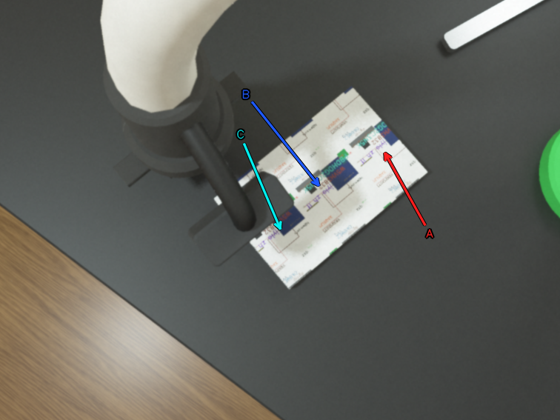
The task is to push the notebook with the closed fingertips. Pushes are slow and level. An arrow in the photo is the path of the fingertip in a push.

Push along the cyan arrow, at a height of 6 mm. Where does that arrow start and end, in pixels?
From [244, 144] to [280, 228]

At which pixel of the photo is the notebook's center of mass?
[320, 186]

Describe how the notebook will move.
It slides, and turns counterclockwise by about 35° (seen from above).
